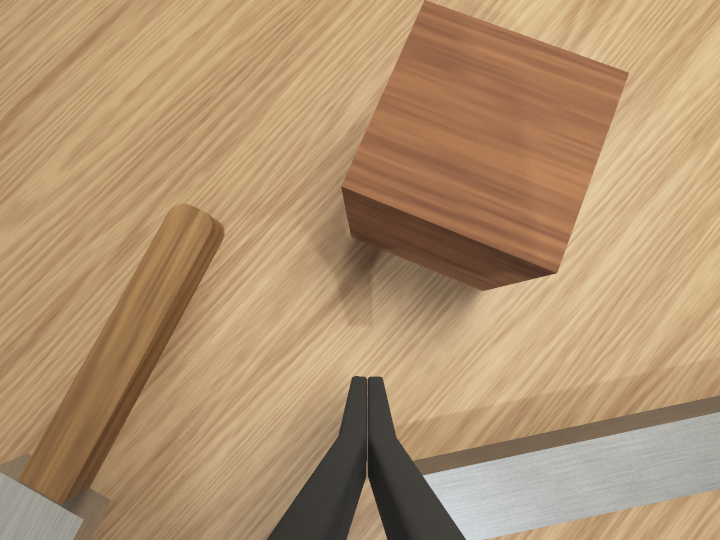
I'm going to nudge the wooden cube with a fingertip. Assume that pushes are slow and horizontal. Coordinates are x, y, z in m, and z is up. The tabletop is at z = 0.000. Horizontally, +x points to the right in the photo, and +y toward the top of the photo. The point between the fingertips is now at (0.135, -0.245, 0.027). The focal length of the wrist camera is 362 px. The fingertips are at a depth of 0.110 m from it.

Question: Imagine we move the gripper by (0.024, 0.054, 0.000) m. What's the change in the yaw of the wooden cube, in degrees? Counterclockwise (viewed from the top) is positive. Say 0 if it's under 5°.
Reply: 0

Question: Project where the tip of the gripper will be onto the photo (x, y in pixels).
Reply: (439, 222)

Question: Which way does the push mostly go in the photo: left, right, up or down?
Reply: up

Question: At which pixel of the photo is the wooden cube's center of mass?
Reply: (459, 173)

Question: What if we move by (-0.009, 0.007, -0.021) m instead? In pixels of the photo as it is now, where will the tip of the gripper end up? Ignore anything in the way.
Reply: (342, 363)
